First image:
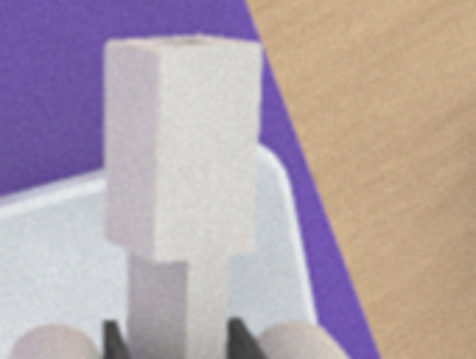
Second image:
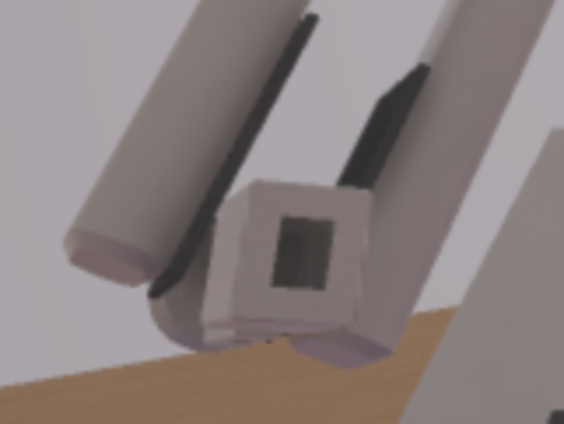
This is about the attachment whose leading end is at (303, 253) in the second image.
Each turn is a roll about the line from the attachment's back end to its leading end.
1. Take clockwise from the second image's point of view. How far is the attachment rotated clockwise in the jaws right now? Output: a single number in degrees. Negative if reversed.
-18
